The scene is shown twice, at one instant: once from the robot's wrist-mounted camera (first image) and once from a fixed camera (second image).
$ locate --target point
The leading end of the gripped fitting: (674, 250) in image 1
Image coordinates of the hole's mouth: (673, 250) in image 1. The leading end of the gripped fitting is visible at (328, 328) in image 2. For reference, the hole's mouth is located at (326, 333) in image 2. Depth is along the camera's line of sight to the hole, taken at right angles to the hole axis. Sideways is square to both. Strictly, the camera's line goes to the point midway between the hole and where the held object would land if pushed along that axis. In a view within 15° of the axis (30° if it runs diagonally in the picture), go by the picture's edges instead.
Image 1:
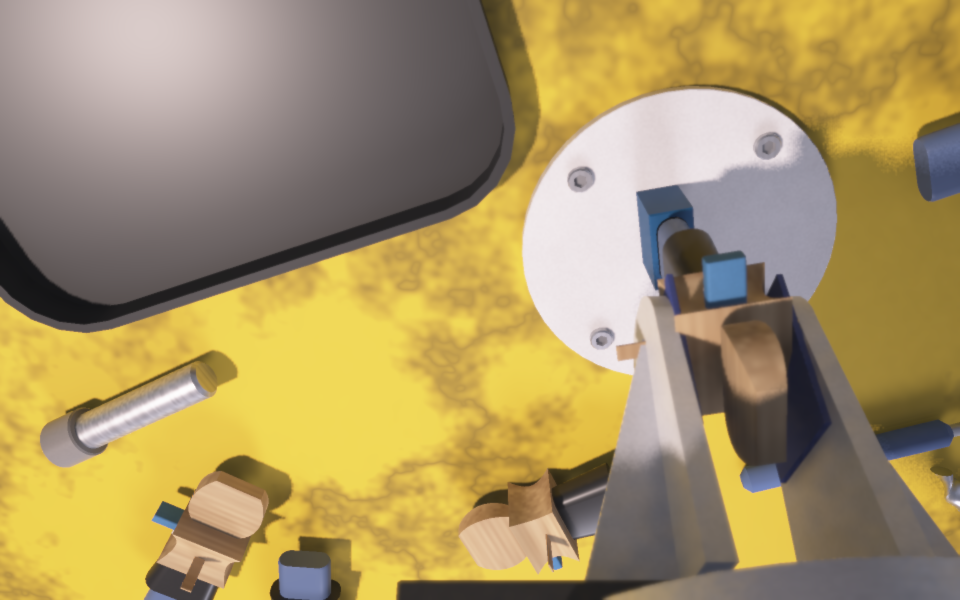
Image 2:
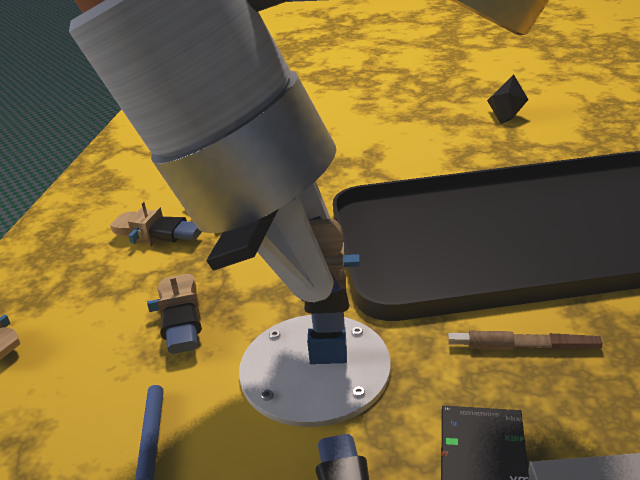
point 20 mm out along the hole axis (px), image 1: (695, 289)
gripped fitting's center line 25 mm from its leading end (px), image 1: (702, 302)
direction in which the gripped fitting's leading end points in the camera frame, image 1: [0.00, -0.48, 0.88]
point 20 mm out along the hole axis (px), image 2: (323, 303)
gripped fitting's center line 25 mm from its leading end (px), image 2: (325, 289)
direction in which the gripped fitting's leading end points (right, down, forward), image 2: [0.08, 0.83, 0.55]
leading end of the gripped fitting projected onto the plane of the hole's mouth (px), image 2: (329, 332)
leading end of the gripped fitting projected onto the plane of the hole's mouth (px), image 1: (670, 245)

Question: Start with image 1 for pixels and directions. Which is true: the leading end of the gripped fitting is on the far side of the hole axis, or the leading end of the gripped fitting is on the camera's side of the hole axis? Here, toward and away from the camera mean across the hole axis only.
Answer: camera's side

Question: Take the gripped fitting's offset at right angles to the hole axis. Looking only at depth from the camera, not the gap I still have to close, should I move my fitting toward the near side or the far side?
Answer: Toward the far side.

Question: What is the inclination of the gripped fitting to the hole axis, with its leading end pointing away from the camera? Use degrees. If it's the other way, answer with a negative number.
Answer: 0

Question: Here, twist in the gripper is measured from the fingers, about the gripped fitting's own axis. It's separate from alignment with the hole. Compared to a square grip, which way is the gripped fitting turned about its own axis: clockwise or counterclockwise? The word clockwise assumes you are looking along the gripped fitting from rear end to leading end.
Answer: counterclockwise
